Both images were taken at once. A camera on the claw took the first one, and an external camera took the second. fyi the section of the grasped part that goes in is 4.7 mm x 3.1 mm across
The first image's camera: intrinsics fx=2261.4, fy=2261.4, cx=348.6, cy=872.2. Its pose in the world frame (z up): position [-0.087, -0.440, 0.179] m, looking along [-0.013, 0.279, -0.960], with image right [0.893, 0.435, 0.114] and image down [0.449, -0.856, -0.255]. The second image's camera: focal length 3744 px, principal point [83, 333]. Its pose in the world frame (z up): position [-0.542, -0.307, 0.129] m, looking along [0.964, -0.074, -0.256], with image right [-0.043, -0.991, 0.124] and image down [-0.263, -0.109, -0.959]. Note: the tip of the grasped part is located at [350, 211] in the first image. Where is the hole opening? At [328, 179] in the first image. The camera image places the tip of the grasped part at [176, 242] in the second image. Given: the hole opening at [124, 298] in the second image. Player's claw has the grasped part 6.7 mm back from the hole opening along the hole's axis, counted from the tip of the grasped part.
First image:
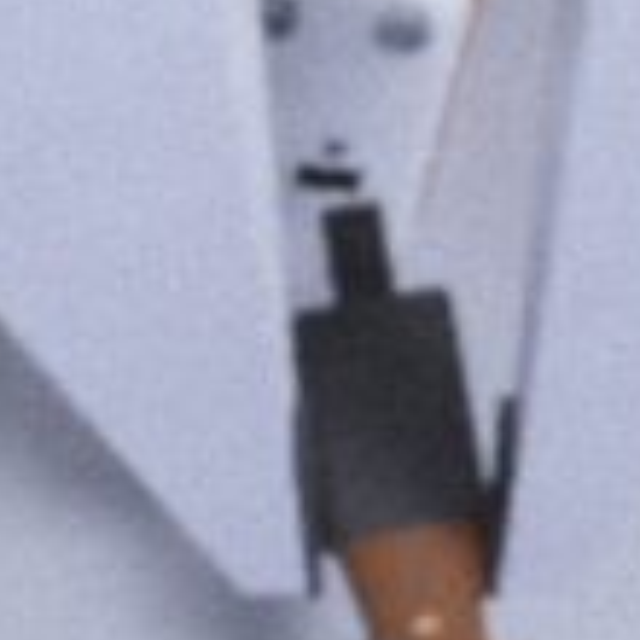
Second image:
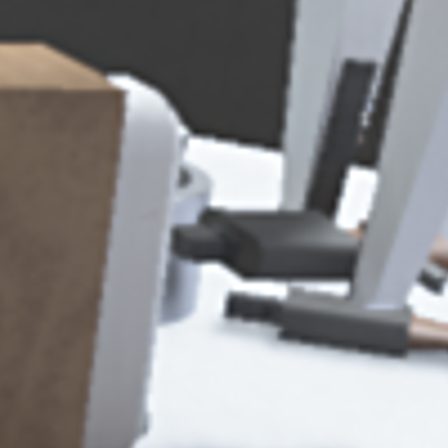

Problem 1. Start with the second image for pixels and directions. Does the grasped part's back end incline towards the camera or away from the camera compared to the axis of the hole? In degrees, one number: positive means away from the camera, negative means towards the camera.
14
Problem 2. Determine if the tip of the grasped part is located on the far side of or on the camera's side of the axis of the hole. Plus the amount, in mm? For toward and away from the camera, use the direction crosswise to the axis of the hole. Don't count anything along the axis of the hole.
camera's side, 0.6 mm
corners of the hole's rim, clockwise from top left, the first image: [296, 162], [365, 169], [359, 195], [292, 188]
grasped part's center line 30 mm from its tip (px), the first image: [418, 589]
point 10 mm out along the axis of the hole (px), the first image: [322, 292]
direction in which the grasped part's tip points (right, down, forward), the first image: [-0.17, -0.97, 0.16]
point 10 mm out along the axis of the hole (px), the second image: [198, 298]
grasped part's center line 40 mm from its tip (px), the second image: [414, 250]
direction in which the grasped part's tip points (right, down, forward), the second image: [-0.76, -0.01, -0.65]
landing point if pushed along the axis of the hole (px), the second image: [126, 242]
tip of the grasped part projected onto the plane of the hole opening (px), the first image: [354, 133]
